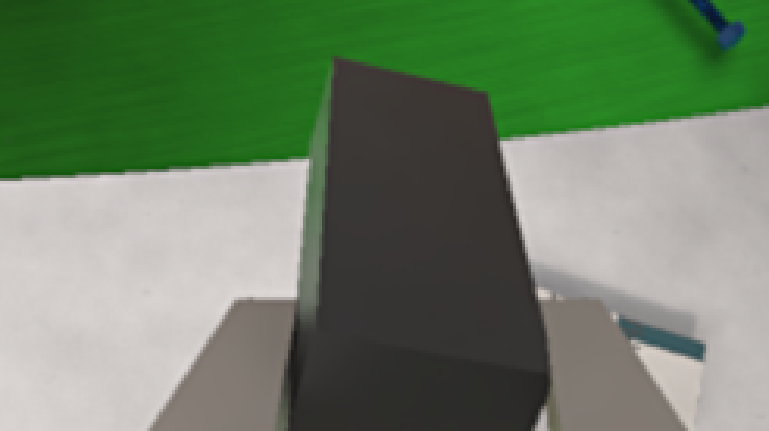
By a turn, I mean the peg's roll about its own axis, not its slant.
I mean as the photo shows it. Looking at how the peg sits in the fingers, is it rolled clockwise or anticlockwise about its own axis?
clockwise
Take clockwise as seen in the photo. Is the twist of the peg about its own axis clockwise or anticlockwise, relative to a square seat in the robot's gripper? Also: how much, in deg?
15 degrees clockwise
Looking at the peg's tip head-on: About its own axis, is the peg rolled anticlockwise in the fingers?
yes
